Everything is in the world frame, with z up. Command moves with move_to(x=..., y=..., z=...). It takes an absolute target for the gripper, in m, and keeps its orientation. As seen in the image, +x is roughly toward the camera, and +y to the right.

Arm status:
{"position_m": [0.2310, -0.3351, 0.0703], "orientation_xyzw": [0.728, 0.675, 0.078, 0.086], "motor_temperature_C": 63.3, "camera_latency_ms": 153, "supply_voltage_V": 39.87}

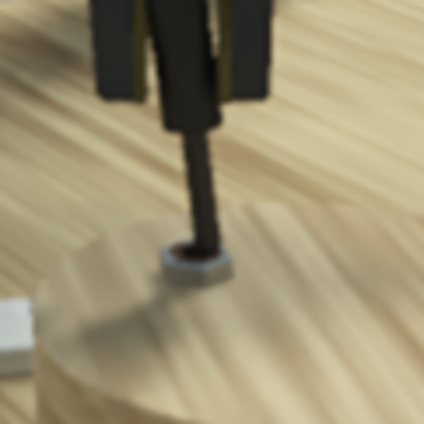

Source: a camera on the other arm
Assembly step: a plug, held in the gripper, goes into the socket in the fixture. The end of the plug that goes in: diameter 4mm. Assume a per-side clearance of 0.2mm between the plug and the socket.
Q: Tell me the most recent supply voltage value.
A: 39.87 V

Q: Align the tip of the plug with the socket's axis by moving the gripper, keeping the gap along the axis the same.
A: move_to(x=0.2313, y=-0.3369, z=0.0703)
